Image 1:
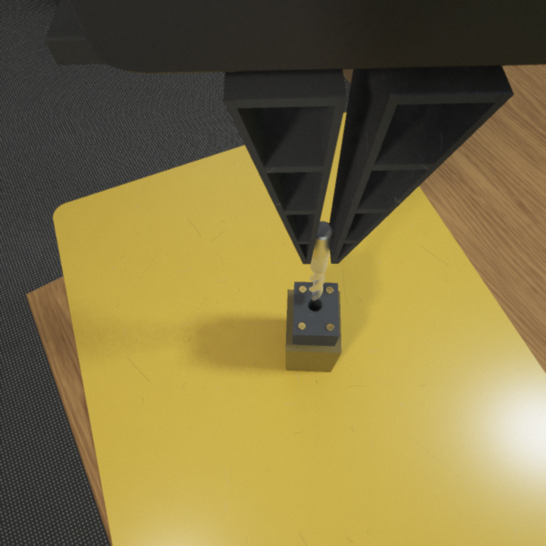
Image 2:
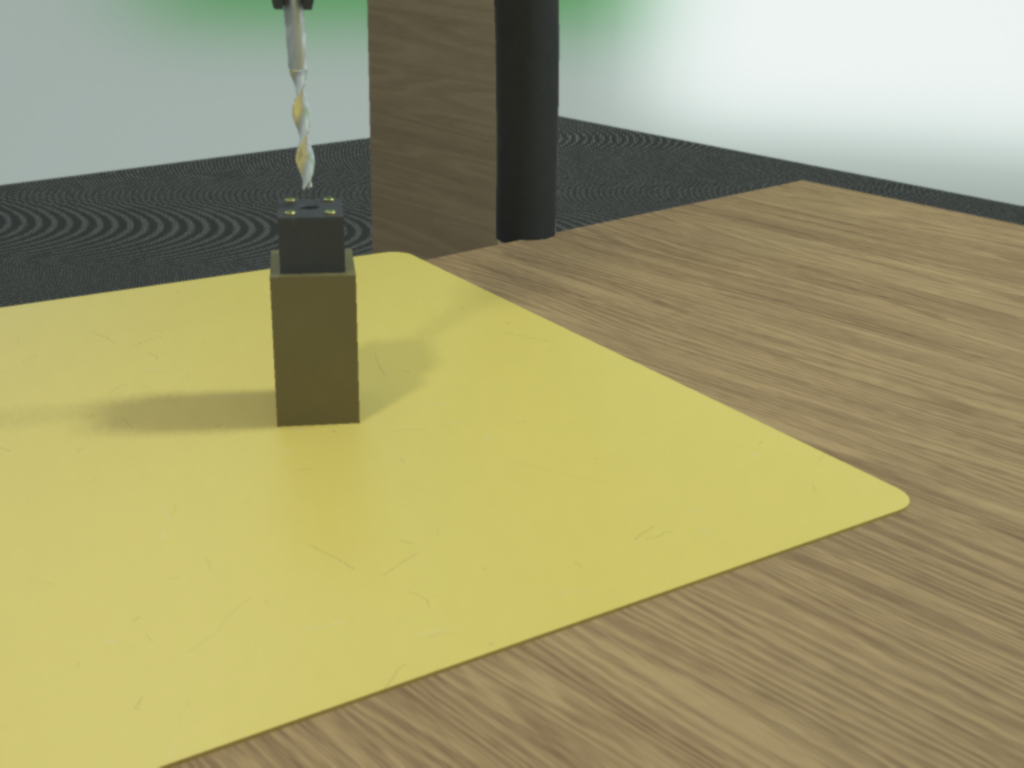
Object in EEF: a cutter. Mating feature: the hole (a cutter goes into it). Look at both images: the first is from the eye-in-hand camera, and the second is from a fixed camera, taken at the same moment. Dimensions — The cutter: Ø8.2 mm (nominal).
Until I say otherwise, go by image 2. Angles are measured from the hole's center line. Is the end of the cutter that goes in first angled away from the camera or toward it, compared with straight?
away

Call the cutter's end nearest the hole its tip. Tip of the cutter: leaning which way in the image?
Right

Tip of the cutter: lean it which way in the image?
Left

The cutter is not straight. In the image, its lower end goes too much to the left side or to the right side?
right

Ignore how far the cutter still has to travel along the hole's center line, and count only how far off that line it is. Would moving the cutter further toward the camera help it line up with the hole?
Yes

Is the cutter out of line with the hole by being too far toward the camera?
No

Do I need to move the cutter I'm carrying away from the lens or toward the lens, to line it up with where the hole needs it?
I need to move it toward the lens.
